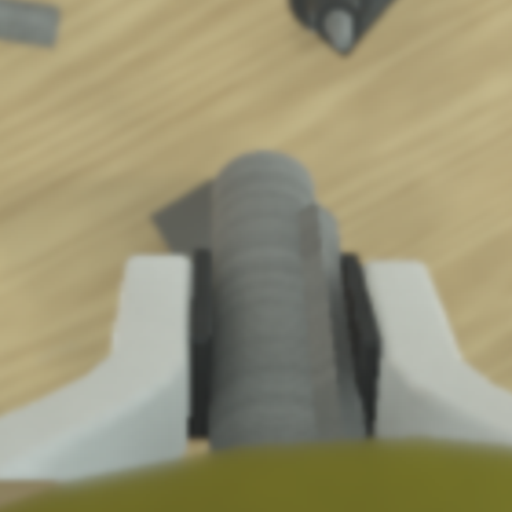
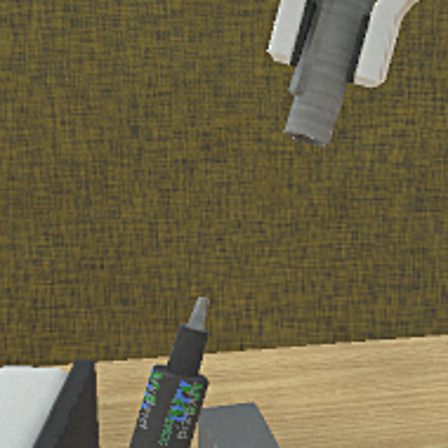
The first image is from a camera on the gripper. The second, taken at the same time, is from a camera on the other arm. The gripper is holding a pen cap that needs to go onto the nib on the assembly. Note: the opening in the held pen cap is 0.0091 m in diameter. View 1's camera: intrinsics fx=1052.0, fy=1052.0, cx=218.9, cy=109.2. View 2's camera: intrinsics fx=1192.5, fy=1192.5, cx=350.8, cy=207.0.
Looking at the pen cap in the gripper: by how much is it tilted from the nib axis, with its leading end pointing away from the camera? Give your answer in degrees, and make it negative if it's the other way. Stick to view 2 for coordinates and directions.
-7
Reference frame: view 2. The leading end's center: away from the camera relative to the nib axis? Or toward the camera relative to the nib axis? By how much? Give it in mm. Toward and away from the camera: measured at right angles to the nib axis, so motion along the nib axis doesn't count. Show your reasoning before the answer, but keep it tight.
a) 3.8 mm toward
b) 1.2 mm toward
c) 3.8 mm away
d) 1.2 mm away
View 2: leading end at (305, 139), nib at (203, 298)
View 1: leading end at (263, 189), nib at (342, 42)
Let g be the gap along the axis, d the offset away from view 2's camera, and s the offset to the right in view 2
s ≈ 12.8 mm
In view 2 it looks 43.2 mm out along the axis: 0.99 g + 0.12 d = 43.2
In view 1 it looks 13.5 mm out along the axis: 0.41 g + 0.91 d - 0.09 s = 13.5
Solving: g = 44.1 mm, d = -3.8 mm
=> a
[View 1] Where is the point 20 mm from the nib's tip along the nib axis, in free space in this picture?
(357, 103)
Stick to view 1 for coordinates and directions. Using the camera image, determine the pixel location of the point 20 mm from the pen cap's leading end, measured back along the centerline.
(269, 322)
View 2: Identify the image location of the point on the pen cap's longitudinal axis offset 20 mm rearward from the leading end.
(330, 62)
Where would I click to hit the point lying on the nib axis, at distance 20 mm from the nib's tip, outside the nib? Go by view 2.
(226, 219)
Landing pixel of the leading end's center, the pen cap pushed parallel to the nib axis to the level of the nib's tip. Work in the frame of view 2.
(253, 314)
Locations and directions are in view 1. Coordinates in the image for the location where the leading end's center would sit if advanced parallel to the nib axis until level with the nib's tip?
(253, 33)
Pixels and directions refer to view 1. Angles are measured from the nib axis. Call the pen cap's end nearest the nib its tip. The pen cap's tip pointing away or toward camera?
toward
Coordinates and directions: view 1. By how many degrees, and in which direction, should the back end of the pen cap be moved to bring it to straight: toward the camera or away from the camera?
7°, toward the camera
